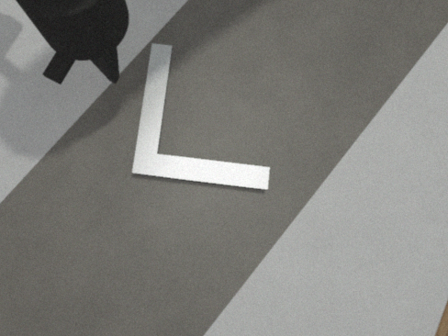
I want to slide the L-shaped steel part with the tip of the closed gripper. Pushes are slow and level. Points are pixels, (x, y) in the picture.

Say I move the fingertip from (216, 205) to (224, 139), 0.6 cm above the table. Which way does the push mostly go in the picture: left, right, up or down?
up

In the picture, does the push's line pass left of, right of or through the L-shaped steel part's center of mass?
Right of it

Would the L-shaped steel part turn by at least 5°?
Yes
